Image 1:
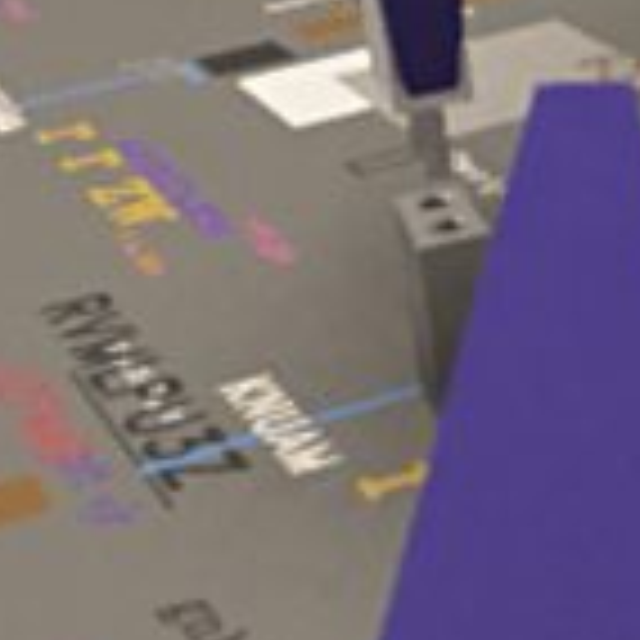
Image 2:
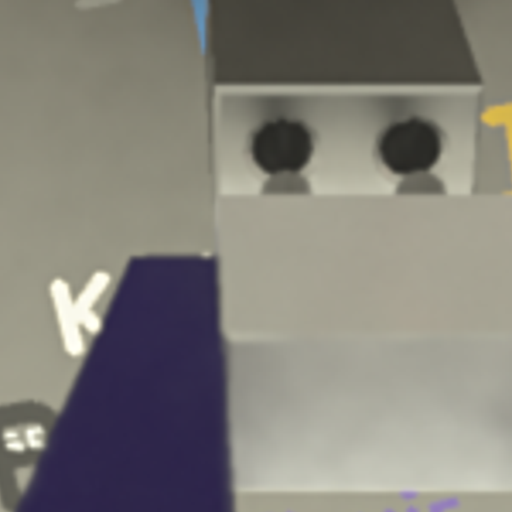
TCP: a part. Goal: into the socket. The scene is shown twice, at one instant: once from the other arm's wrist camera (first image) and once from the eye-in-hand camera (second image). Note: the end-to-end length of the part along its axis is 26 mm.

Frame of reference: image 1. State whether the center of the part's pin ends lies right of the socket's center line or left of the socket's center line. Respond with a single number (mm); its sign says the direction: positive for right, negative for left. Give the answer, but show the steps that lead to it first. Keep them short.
Leading end at [432, 164], socket at [440, 212]
Gap along the axis ≈ 6.0 mm
Pushed straight in, it lands at [439, 212]
Its miss has a component of 1.7 px left
Scale that way ≈ 8.64 px/mm
Offset = 1.7 / 8.64 = 0.2 mm
Answer: -0.2

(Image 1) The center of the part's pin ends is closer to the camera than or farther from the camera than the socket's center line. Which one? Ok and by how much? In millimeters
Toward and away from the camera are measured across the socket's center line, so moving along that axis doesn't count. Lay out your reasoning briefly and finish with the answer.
Image 1: leading end at [432, 164], socket at [440, 212]
Image 2: leading end at [353, 195], socket at [347, 151]
Let g be the gap along the axis, d the offset away from image 1's camera, and s the offset to the right in image 1
s ≈ -0.2 mm
In image 1 it looks 5.7 mm out along the axis: 0.93 g + 0.36 d = 5.7
In image 2 it looks -0.1 mm across the axis (right is positive): -0.94 d + 0.34 s = -0.1
Solving: g = 6.1 mm, d = 0.0 mm
Answer: 0.0 mm

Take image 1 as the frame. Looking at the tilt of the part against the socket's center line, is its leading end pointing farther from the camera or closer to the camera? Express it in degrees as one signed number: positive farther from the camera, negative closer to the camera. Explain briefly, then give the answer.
If it were straight, the part would be seen about 70° from end-on
It's seen about 70° from end-on
Its rear end leans 70 - 70 = 0°
Answer: 0

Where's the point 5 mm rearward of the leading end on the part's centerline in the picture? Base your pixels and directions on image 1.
[426, 123]

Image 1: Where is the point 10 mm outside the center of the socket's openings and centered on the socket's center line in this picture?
[429, 131]

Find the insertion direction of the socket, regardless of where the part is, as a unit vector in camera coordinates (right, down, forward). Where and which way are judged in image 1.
[0.13, 0.95, 0.29]

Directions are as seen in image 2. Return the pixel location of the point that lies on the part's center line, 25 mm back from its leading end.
[394, 406]

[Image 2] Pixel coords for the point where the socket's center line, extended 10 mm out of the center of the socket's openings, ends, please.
[360, 220]

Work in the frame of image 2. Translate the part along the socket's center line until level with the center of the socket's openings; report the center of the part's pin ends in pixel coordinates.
[345, 154]

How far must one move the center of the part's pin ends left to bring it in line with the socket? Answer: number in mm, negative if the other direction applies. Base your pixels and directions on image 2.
-0.1

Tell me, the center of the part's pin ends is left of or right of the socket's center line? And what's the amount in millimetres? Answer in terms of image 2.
Left, 0.1 mm
